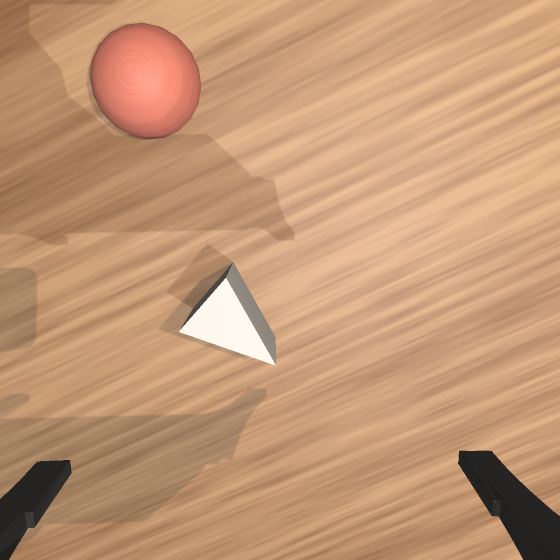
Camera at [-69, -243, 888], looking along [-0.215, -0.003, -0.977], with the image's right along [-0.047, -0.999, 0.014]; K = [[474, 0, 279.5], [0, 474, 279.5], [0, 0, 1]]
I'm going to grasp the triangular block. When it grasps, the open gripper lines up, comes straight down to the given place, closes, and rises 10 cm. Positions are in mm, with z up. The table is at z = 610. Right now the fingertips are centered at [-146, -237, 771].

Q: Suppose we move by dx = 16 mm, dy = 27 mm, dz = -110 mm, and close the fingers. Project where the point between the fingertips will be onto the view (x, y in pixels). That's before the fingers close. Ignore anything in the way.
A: [213, 305]

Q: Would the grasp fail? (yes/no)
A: yes
